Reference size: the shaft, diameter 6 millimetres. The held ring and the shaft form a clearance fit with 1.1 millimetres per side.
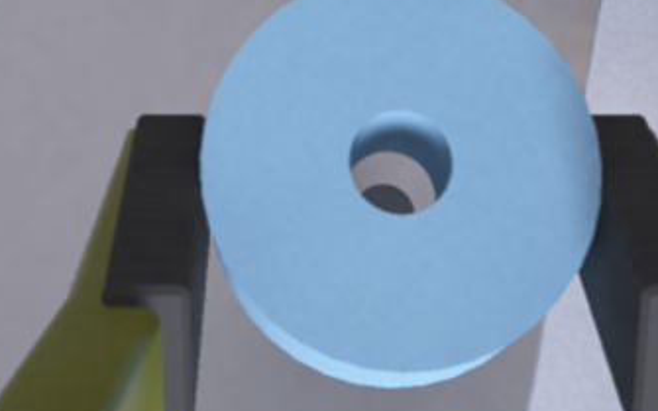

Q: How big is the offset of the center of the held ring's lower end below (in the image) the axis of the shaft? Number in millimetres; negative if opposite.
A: 1

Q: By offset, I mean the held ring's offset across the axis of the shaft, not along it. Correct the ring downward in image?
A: No

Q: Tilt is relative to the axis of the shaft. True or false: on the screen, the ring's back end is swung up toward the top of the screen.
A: False

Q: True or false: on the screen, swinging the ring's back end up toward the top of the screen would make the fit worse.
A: False
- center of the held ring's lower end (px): (388, 198)
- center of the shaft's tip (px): (383, 215)
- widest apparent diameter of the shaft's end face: 64 px
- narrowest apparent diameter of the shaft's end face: 62 px
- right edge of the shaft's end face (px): (415, 214)
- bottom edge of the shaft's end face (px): (384, 246)
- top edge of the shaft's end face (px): (382, 183)
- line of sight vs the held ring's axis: 11 deg

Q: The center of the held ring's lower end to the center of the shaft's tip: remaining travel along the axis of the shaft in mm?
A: Can't tell exactly when looking along the axis: probably 7 to 24 mm. A side view would settle it.
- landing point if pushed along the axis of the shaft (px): (384, 225)
